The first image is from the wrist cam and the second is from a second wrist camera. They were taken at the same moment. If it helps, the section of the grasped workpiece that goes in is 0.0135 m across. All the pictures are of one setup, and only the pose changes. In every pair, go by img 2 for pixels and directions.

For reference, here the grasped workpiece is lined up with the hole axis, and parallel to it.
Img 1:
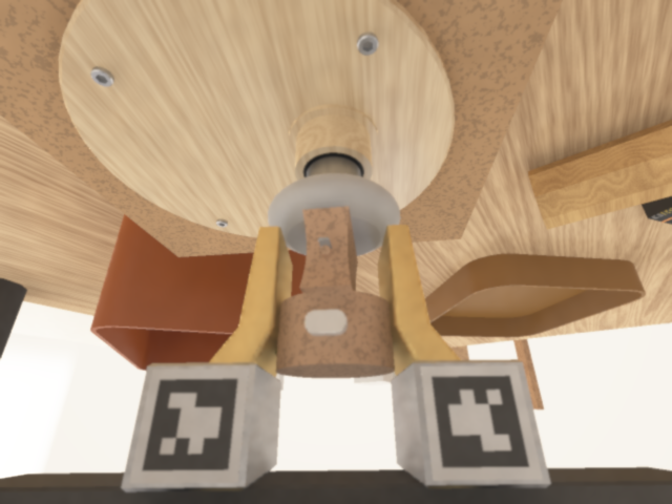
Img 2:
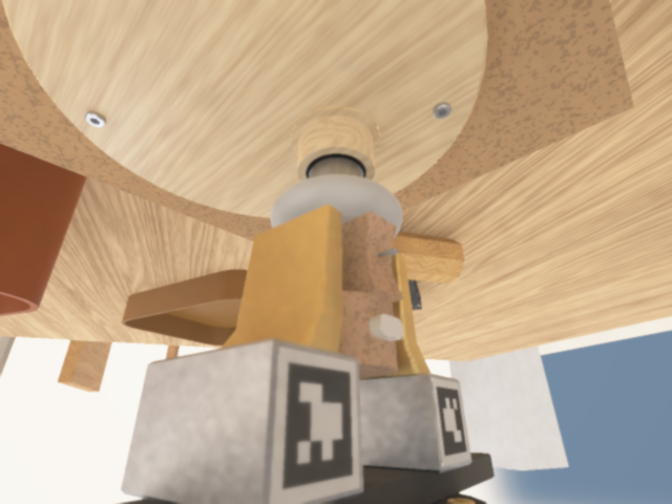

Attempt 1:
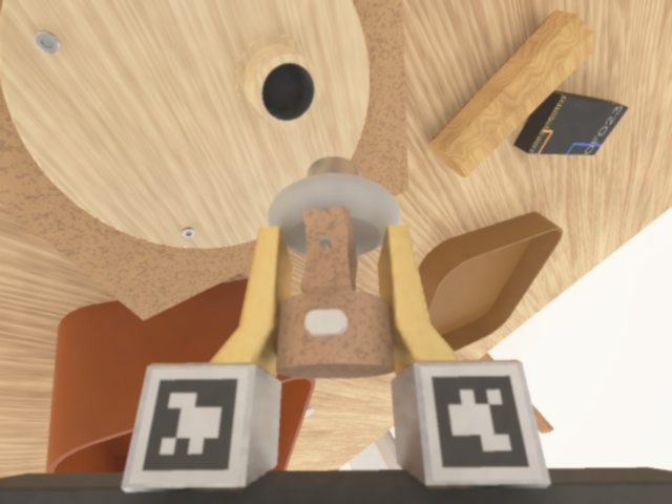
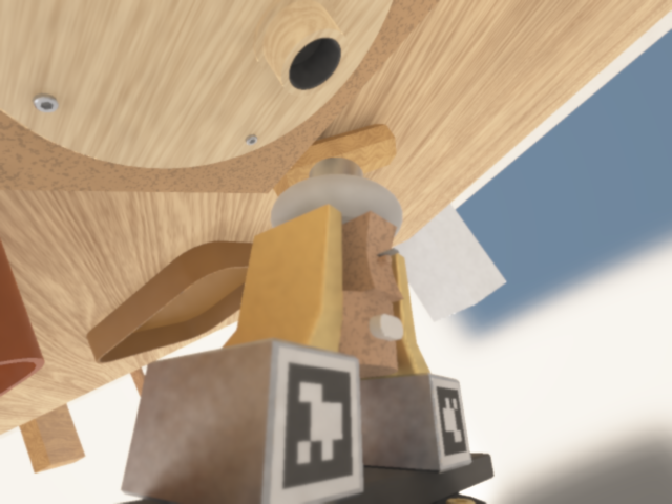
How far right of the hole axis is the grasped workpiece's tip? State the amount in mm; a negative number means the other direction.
-10.5

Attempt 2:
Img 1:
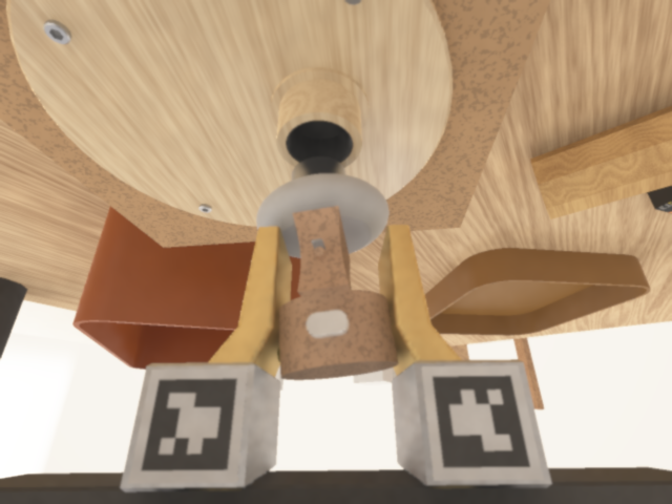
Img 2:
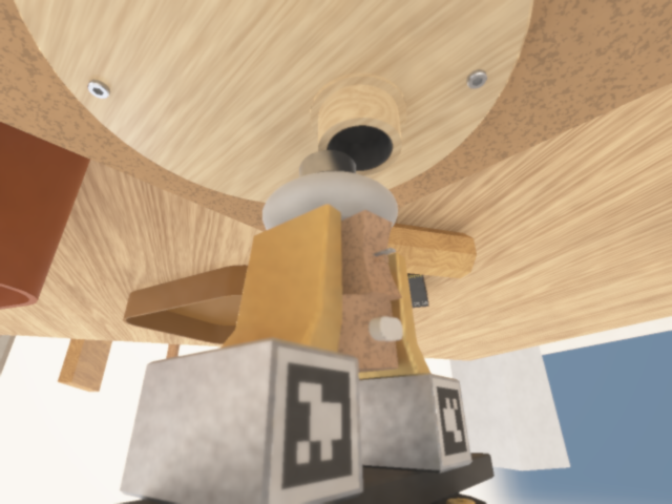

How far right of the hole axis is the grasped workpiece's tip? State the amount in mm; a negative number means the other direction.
-7.7

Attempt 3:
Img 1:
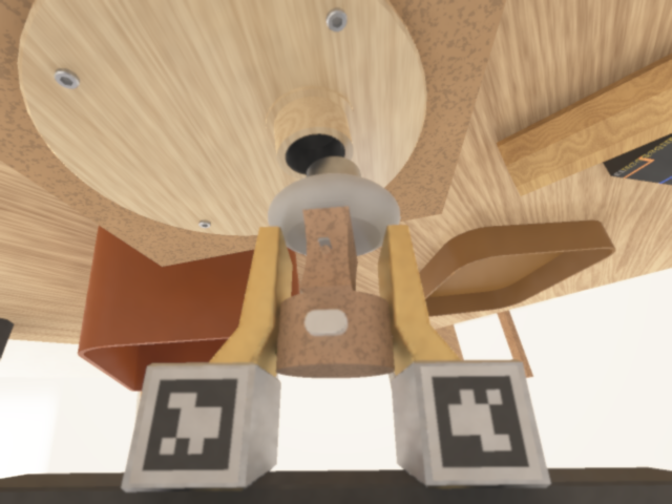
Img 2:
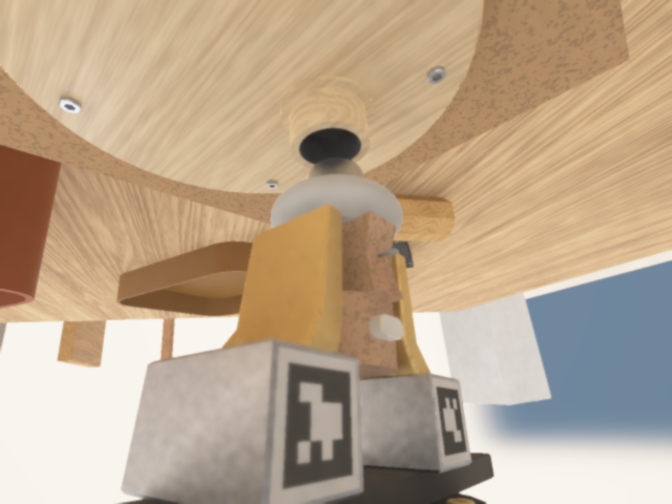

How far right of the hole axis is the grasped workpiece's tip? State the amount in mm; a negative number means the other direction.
0.8

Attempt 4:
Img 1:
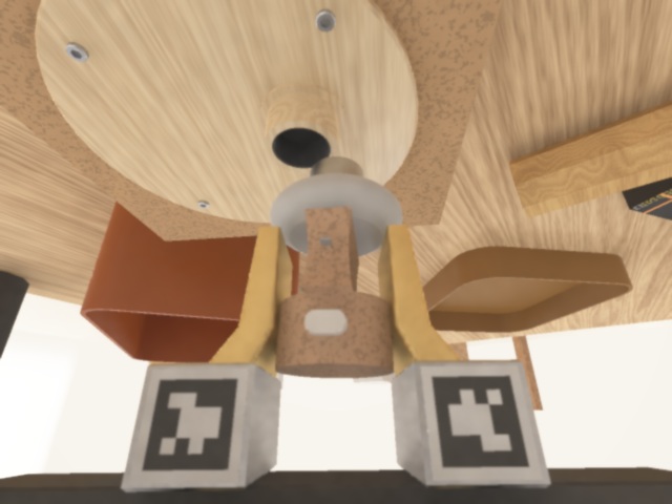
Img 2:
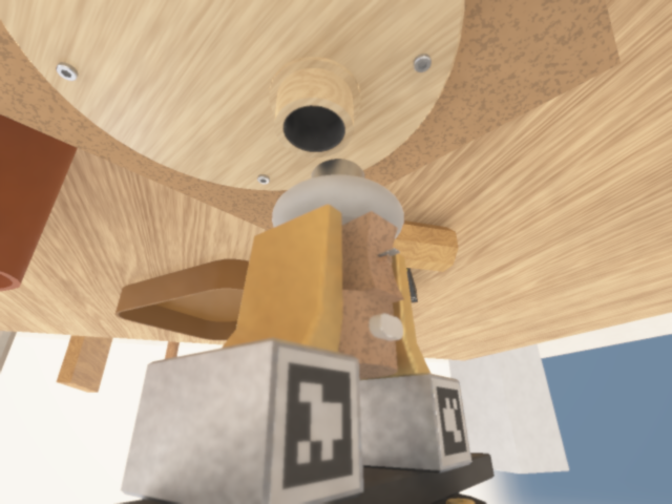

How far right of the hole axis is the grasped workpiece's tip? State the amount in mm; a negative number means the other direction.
5.9
